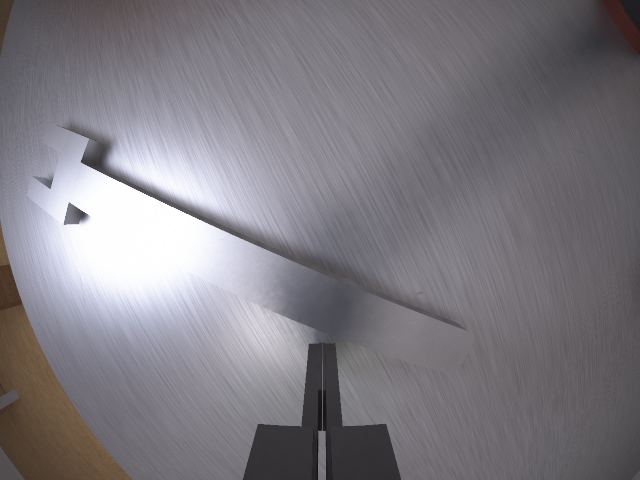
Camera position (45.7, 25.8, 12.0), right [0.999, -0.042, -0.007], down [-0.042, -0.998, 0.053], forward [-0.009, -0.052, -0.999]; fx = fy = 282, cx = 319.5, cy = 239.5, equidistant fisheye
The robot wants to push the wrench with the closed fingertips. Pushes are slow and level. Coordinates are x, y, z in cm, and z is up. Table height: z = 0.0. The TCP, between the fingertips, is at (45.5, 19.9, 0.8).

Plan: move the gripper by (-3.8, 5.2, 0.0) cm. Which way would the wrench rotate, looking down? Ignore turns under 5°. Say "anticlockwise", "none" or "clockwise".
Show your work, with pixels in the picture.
The push goes from (322, 361) to (226, 245).
In the picture, it goes mostly up.
The center of mass is at (172, 231).
The push's line passes right of the center of mass.
Pushing up, right of the center of mass, turns it counterclockwise.
Answer: anticlockwise

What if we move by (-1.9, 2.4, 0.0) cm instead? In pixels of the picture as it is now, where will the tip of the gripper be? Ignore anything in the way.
(273, 312)

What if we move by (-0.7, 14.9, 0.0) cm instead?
(293, 34)

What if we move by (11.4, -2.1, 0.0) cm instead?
(530, 364)

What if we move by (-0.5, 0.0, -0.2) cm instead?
(311, 359)
